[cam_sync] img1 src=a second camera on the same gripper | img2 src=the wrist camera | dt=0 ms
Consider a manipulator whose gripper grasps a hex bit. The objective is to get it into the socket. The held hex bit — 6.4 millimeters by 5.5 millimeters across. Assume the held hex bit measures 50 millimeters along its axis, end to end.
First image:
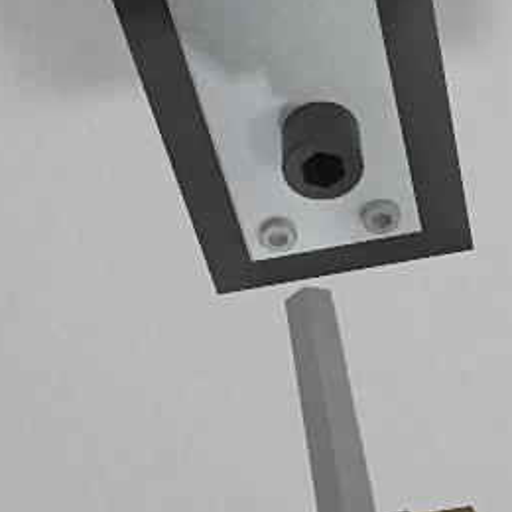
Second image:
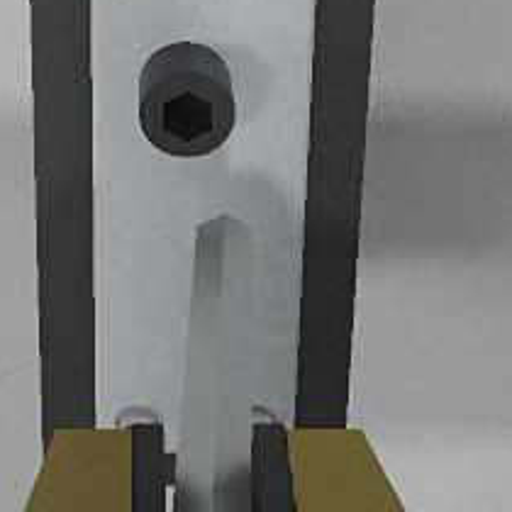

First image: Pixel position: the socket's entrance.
x=323, y=170
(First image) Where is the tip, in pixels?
x=309, y=301
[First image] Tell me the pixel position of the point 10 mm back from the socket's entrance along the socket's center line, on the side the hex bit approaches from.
x=326, y=217
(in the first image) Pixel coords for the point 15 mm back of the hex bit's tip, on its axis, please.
x=328, y=404
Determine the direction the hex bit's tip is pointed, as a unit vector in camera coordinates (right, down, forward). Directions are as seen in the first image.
[-0.13, -0.61, 0.78]
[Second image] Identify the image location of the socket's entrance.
x=187, y=116
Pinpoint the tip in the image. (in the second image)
x=224, y=240
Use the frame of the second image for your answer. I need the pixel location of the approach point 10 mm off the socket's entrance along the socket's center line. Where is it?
x=191, y=159
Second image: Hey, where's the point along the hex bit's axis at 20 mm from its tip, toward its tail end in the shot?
x=219, y=355
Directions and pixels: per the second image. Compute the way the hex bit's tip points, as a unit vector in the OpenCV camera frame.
[0.09, -0.27, 0.96]
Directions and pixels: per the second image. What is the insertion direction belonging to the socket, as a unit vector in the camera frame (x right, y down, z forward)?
[0.00, -0.34, 0.94]
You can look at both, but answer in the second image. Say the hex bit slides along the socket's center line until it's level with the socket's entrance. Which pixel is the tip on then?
x=210, y=119
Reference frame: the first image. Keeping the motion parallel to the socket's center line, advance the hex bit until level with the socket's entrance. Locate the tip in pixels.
x=303, y=171
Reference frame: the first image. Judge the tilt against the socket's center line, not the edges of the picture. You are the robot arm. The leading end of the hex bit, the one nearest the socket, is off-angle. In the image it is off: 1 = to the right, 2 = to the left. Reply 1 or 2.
2
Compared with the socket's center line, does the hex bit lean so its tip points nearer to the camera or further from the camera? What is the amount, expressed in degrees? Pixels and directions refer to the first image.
3.5 degrees nearer
